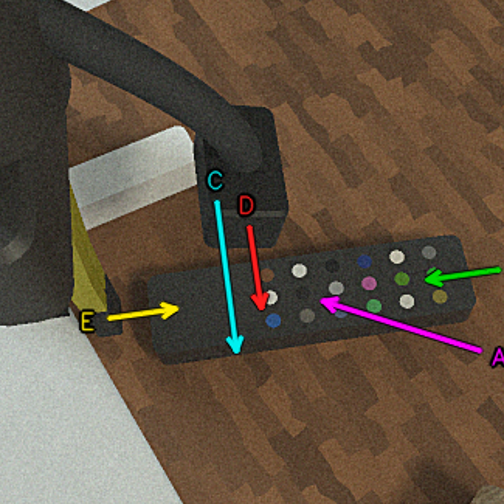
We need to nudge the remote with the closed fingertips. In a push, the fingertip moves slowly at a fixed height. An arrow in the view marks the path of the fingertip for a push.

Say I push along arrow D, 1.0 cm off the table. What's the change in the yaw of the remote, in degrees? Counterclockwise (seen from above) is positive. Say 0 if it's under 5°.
21
